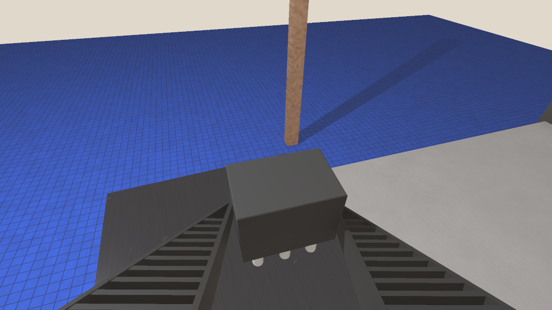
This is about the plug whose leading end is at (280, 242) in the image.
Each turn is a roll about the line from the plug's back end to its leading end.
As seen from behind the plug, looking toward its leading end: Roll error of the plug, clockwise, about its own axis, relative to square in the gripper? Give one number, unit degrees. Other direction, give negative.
-16
